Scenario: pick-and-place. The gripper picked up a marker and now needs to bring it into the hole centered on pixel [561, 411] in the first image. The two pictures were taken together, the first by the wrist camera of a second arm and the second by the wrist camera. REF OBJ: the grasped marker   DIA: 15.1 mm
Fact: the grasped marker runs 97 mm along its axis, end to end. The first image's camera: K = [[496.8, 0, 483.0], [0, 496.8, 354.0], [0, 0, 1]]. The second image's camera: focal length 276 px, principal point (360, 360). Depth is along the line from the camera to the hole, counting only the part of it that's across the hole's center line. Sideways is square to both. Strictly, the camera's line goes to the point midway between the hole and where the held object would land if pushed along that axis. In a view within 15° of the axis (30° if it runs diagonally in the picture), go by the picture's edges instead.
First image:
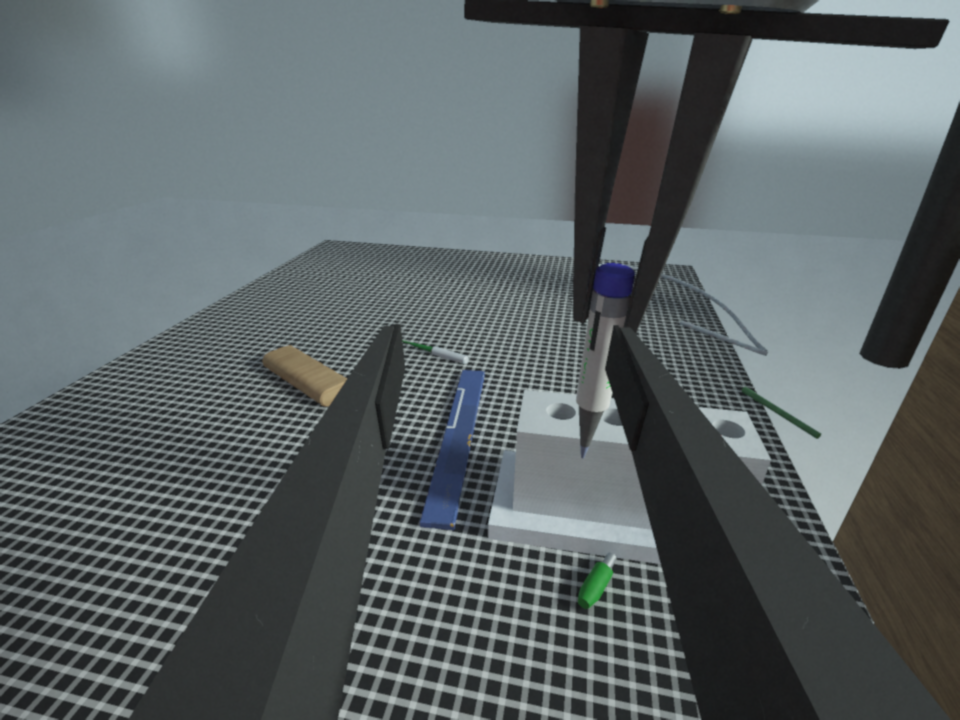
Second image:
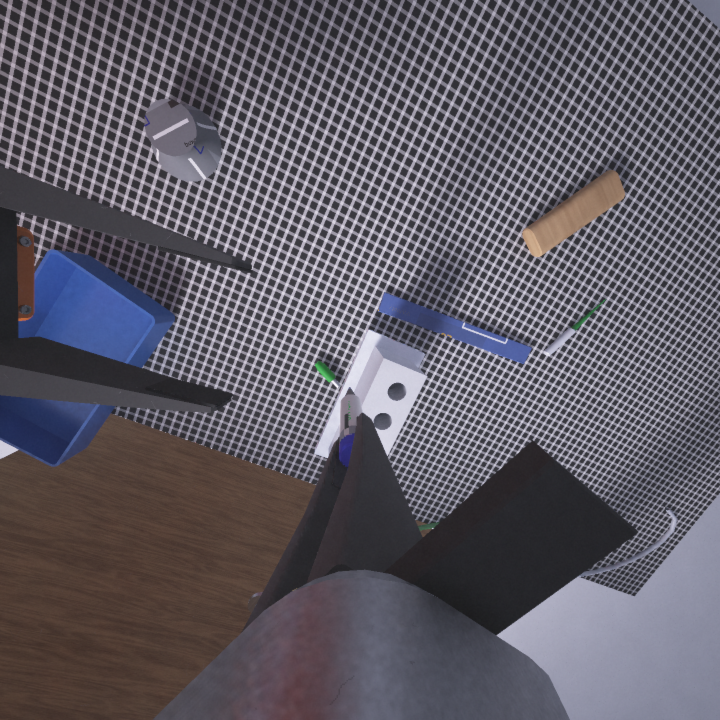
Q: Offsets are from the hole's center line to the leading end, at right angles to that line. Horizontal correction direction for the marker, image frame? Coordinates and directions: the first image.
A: left
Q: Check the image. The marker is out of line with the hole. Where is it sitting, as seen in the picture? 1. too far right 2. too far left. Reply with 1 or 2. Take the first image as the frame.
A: 1
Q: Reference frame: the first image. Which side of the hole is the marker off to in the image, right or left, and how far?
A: Right, 13.6 mm
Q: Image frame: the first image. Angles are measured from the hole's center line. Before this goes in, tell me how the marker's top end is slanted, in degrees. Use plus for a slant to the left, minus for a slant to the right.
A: -2°
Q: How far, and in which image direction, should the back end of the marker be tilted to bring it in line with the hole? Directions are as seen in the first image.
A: 2° to the left
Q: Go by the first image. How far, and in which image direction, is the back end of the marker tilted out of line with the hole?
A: 2° to the right
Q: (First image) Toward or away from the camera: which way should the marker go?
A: Away from the camera
